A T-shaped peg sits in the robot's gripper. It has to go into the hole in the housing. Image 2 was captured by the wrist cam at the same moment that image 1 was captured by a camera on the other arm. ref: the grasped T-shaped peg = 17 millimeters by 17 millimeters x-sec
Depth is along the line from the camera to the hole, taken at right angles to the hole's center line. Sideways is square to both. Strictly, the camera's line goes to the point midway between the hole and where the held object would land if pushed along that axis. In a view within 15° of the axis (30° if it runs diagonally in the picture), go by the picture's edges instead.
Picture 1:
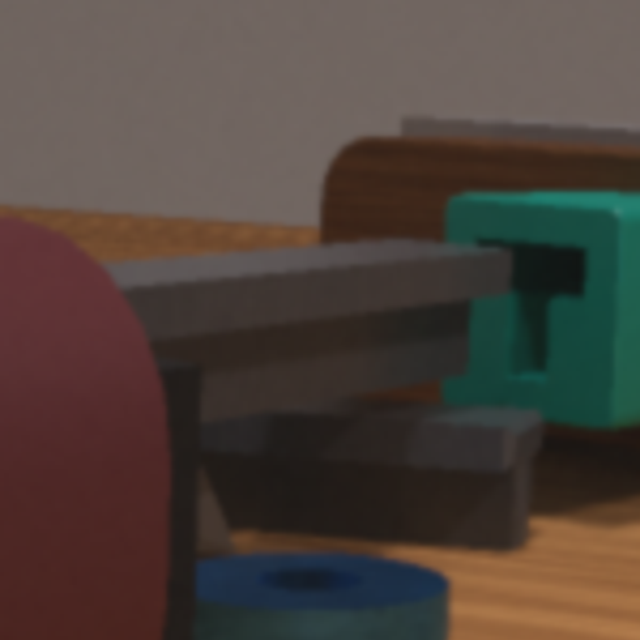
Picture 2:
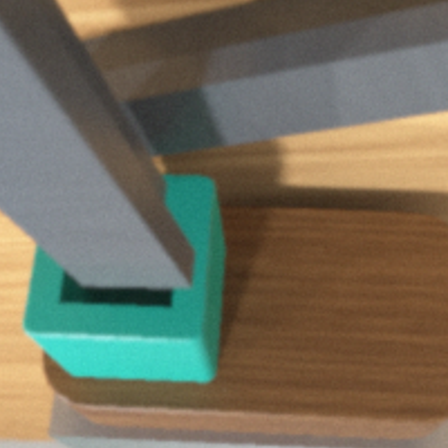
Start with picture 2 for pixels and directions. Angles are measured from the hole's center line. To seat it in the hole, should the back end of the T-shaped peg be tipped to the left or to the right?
right
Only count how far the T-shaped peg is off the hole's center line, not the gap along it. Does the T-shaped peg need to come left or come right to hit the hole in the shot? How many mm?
Left, 4 mm
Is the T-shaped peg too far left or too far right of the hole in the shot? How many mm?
Right, 4 mm
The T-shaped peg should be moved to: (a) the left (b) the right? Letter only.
a
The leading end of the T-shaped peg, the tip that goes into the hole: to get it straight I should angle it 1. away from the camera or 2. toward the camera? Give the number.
1
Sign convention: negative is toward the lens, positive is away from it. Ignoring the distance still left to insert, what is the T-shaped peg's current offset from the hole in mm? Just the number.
-3
